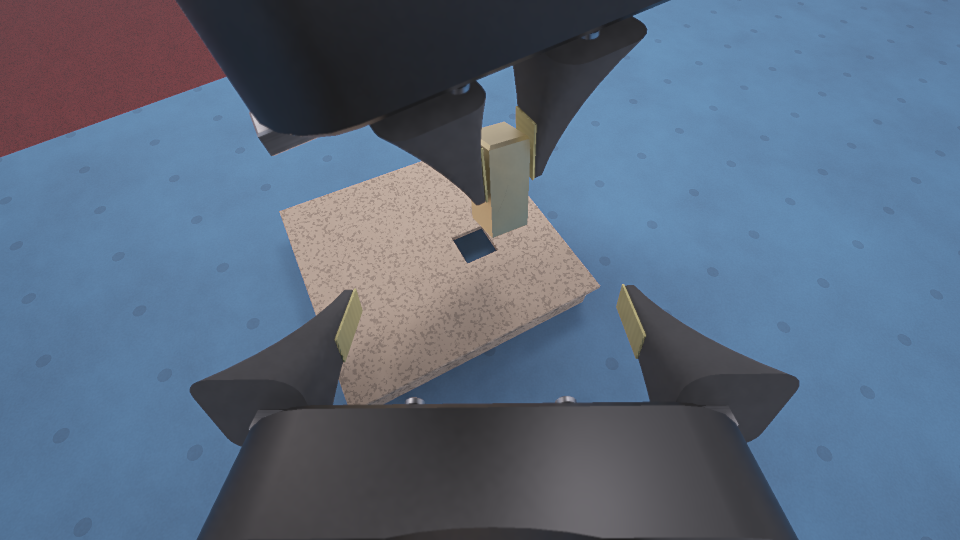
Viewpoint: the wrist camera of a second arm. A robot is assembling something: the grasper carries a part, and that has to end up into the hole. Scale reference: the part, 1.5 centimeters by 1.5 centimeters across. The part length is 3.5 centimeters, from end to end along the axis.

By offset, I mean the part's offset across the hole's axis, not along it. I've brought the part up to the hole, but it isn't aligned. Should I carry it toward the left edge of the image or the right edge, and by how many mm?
The left edge, 9.7 mm
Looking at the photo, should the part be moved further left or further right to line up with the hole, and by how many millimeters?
Further left, 9.7 mm
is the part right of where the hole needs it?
yes
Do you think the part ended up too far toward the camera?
Yes
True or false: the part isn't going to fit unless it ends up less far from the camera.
False
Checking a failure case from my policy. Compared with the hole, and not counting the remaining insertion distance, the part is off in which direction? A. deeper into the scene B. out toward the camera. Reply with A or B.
B
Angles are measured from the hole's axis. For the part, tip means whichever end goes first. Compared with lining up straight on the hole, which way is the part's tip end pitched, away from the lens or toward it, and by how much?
Toward the lens, 16°
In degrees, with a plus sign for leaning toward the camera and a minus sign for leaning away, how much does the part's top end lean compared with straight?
-16°
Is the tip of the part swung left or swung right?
It's swung right.
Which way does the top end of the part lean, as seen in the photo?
Left
